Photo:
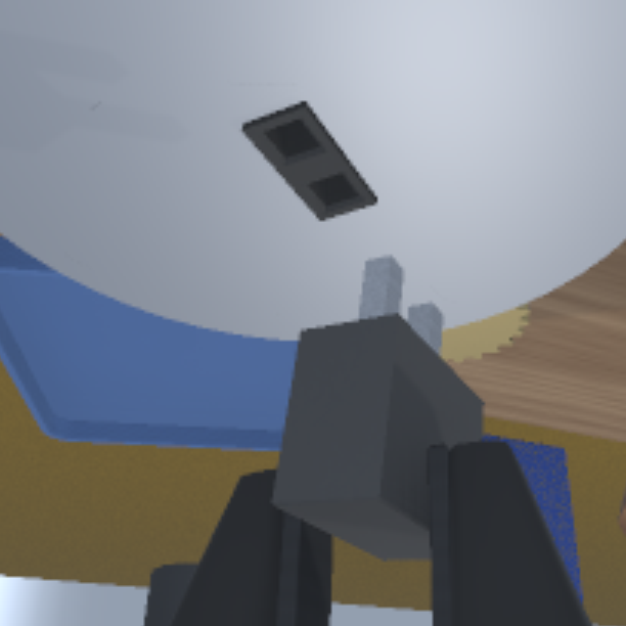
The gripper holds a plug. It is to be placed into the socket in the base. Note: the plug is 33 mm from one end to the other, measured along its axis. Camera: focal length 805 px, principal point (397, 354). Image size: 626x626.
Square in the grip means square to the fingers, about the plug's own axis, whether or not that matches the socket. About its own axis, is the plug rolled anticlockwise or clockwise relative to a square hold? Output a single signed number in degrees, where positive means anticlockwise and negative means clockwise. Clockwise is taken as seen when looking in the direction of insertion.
+9

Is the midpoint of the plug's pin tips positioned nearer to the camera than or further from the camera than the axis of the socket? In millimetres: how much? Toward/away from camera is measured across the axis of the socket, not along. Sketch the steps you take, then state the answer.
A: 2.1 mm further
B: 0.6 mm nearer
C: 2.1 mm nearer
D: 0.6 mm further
Tip at (406, 289), socket at (313, 169)
Gap along the axis ≈ 22.0 mm
Pushed straight in, it lands at (403, 162)
Its miss has a component of 9.9 px nearer to the camera
Scale that way ≈ 4.72 px/mm
Offset = 9.9 / 4.72 = 2.1 mm
So: C

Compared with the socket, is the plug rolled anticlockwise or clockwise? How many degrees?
3 degrees anticlockwise

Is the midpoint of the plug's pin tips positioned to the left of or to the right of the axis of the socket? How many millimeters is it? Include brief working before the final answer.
Tip at (406, 289), socket at (313, 169)
Gap along the axis ≈ 22.0 mm
Pushed straight in, it lands at (403, 162)
Its miss has a component of 90.4 px to the right
Scale that way ≈ 6.88 px/mm
Offset = 90.4 / 6.88 = 13.1 mm
So: 13.1 mm right

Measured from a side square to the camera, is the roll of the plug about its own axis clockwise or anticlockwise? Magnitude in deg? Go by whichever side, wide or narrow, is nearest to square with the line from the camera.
30 degrees anticlockwise

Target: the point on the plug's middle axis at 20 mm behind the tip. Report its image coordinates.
(392, 430)

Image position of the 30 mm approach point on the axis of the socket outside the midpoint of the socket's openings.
(304, 348)

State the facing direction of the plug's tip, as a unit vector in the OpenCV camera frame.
[0.09, -0.89, 0.44]

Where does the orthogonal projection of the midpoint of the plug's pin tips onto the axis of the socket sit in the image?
(306, 295)

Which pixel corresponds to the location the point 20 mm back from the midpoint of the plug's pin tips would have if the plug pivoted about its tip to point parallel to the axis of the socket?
(409, 428)
